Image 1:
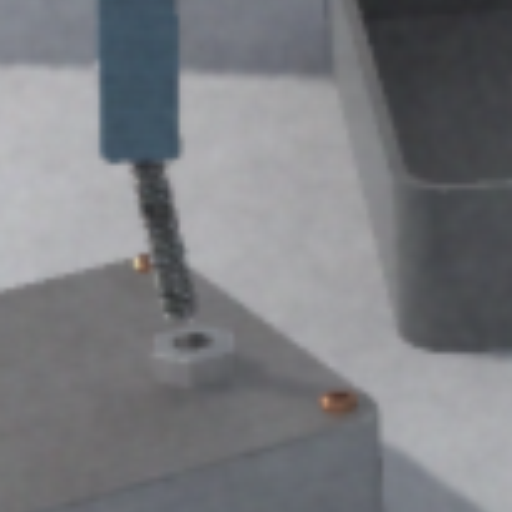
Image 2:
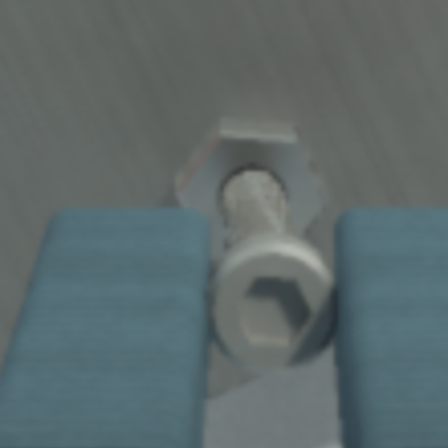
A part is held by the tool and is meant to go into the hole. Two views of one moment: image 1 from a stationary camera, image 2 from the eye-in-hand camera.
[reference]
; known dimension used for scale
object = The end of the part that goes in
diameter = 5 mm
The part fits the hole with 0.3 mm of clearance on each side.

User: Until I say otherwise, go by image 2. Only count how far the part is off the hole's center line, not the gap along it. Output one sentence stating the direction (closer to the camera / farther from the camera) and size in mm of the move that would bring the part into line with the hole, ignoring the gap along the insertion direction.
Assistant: Move it 1 mm farther from the camera.

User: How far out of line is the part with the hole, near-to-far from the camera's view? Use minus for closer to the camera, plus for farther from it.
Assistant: -1 mm

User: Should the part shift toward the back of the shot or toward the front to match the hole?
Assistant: Toward the back

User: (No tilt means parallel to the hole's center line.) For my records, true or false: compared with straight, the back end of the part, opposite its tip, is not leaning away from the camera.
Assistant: True

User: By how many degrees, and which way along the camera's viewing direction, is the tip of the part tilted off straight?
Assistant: 8° away from the camera

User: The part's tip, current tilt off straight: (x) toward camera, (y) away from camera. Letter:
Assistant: y
